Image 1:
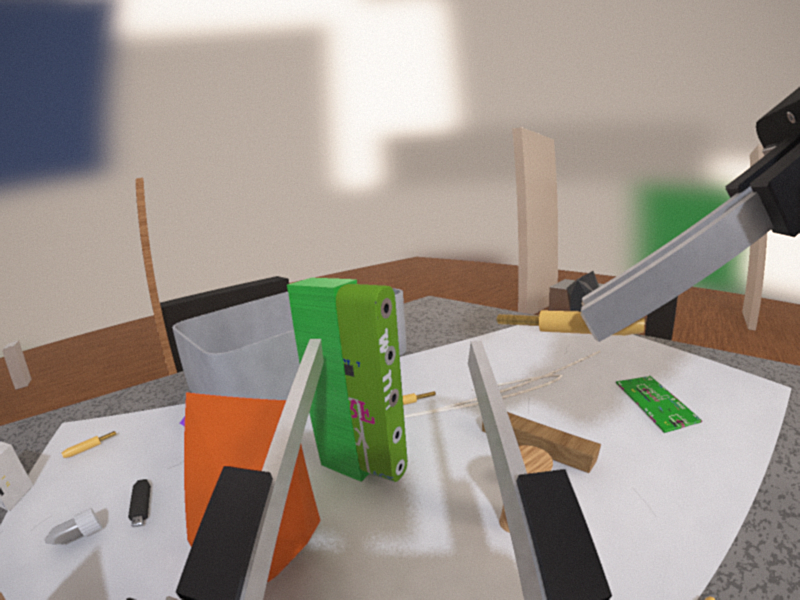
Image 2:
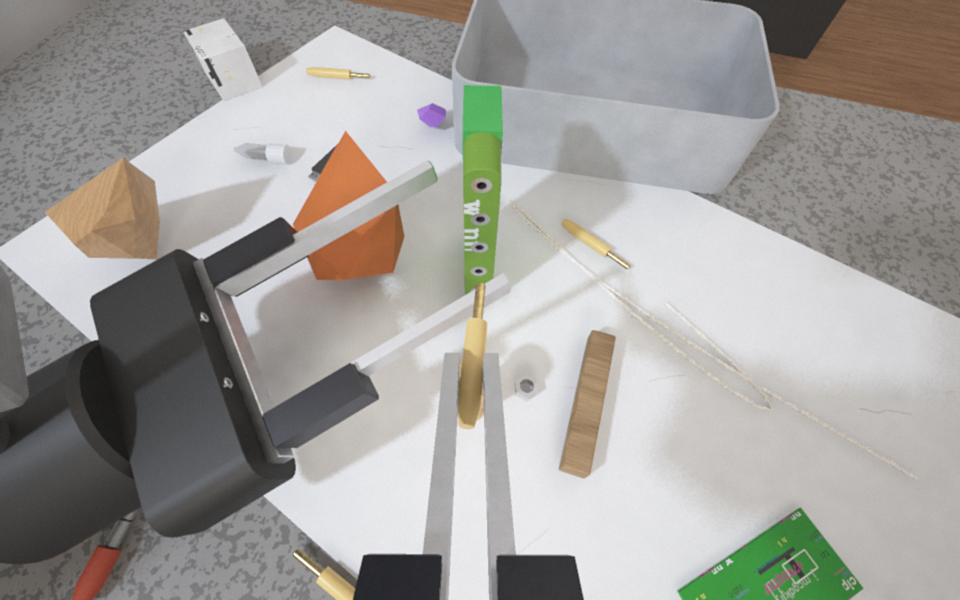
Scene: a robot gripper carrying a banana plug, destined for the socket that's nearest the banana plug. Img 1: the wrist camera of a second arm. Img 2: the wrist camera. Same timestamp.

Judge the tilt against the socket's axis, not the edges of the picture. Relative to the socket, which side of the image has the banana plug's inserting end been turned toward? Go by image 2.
Right

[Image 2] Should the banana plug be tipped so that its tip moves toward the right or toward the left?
Its tip should move toward the left.

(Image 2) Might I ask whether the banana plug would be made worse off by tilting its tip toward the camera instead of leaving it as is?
No

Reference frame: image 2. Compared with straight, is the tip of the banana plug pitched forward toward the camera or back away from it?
The tip is pitched back away from the camera.

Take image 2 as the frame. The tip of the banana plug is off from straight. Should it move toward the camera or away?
toward
